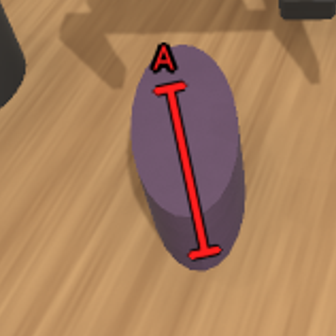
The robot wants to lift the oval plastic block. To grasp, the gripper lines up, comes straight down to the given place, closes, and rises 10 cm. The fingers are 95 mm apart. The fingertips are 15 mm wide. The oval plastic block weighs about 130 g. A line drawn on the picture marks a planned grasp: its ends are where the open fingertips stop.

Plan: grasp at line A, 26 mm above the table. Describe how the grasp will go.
A finger hits the oval plastic block on the way in.
